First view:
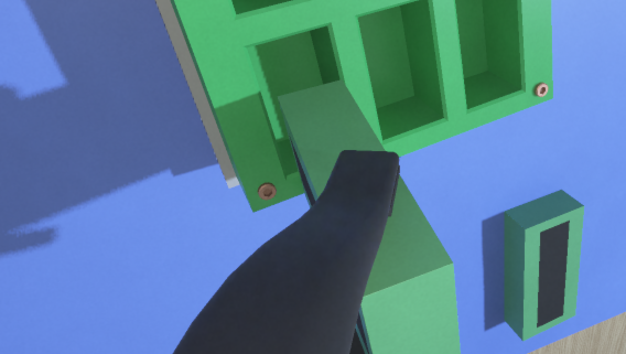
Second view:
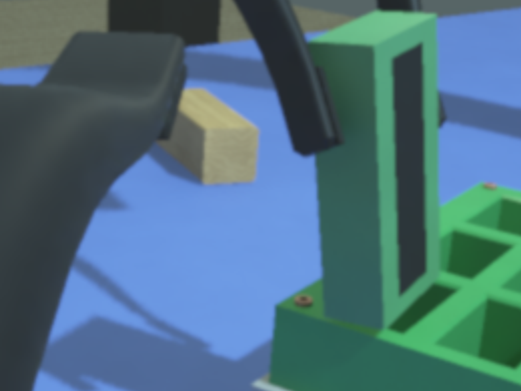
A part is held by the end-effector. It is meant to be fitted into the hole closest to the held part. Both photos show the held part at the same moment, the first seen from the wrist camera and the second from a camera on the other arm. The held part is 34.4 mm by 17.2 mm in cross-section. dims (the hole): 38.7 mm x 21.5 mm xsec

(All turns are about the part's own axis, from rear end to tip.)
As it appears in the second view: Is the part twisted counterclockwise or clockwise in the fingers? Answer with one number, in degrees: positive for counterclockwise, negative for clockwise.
10
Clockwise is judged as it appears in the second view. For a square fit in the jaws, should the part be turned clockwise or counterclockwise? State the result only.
Clockwise
